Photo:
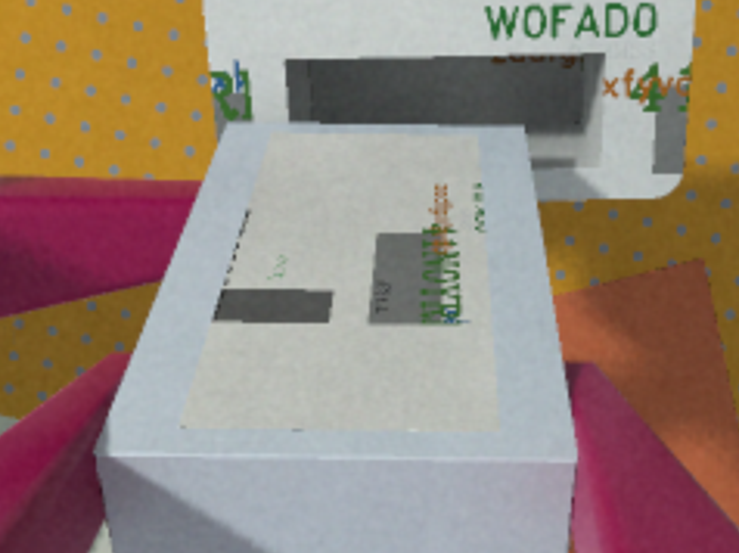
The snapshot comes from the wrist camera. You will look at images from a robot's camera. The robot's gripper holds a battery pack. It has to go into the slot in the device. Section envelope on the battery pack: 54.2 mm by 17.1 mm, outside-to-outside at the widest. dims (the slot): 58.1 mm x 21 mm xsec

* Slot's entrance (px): (445, 114)
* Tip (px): (376, 167)
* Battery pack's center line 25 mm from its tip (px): (369, 227)
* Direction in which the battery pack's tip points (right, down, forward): [0.01, -0.56, 0.83]
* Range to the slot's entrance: 21.8 cm
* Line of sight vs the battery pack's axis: 24 degrees

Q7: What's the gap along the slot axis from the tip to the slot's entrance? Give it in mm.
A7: Unclear when looking along the axis: probably 0 to 6 mm. A side view would settle it.
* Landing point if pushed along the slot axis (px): (377, 164)

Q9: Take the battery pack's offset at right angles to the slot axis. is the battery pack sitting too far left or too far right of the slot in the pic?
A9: too far left

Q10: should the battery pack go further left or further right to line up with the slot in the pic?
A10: further right

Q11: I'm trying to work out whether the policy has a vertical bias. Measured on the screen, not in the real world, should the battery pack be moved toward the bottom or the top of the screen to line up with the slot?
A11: Top

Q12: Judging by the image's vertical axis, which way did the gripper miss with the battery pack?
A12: Down

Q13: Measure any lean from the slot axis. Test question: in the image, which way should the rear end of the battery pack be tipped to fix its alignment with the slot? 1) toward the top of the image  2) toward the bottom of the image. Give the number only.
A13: 1

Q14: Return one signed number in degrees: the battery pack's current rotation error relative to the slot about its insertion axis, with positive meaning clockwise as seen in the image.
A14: 2

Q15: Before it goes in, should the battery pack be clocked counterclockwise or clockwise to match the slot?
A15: counterclockwise

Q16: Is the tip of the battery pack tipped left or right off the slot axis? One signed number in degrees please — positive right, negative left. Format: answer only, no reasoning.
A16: -1
